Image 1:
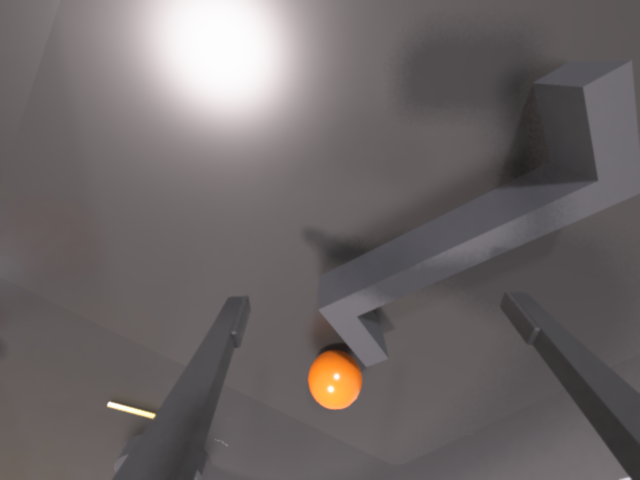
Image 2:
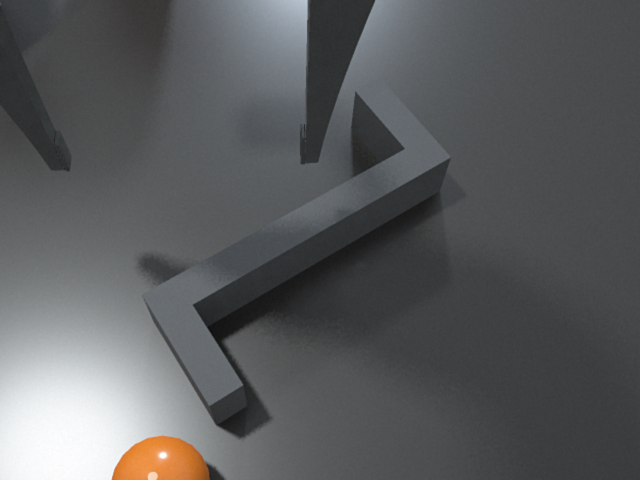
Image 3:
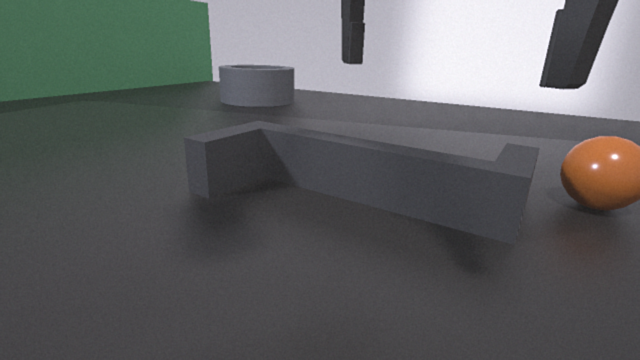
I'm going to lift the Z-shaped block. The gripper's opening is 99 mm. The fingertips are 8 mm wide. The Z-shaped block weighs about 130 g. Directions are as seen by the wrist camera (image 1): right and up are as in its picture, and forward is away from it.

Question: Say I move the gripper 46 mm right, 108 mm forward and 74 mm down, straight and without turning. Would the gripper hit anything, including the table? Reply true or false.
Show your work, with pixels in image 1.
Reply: Path of the gripper's tip: [374, 300] to [408, 368]
Height above the table: 74 mm to 17 mm
After 121 mm, a finger hits the ball at [336, 368].
Answer: true

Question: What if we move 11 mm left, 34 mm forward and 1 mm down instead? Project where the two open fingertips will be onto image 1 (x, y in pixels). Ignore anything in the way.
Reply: [243, 289] and [437, 286]

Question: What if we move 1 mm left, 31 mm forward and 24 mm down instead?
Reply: [262, 337] and [460, 335]
